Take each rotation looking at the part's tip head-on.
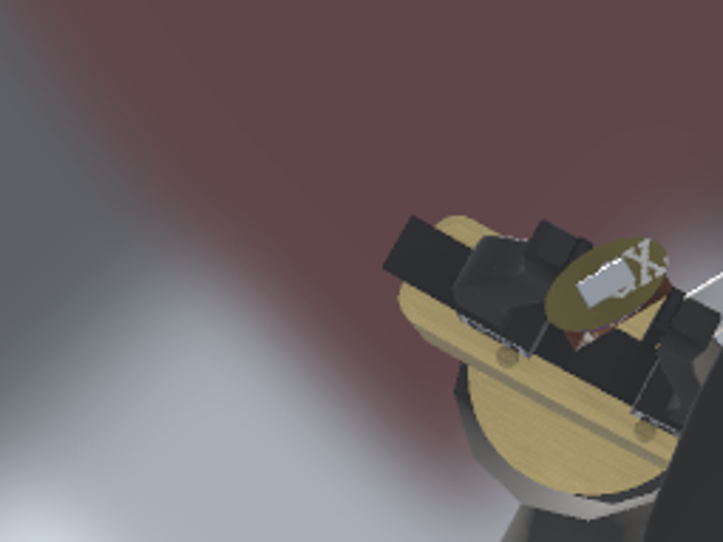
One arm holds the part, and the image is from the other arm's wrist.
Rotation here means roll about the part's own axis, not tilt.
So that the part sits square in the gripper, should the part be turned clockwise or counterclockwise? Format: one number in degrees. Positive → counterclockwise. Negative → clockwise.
31.1
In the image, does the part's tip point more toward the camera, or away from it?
toward
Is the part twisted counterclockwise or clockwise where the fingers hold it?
clockwise
